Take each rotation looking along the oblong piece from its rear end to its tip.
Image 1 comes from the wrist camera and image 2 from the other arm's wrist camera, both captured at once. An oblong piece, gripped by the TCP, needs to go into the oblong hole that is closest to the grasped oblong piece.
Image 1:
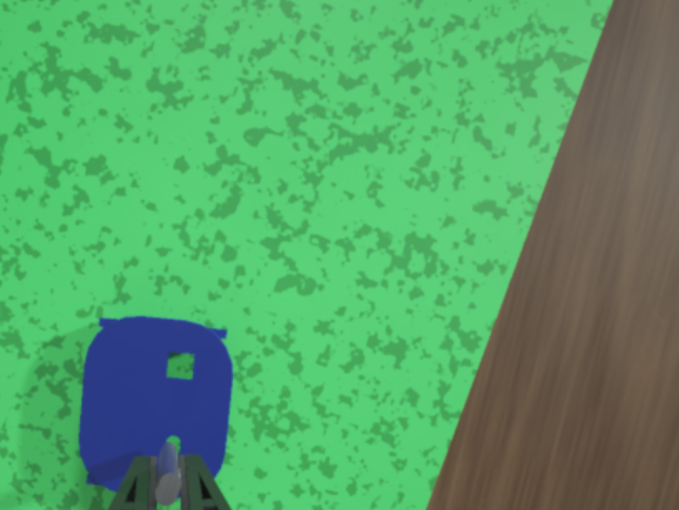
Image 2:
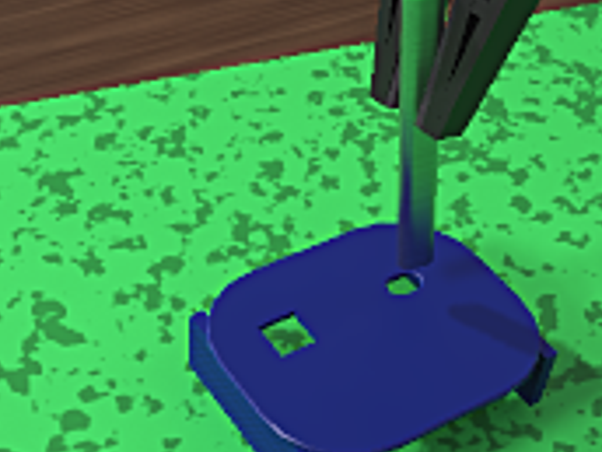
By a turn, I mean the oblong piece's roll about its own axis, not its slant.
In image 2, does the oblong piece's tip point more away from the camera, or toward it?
away
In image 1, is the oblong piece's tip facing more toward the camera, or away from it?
away
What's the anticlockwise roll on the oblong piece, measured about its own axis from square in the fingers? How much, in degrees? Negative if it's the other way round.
-23
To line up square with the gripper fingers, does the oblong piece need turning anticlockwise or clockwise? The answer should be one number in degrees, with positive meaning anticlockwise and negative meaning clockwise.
23
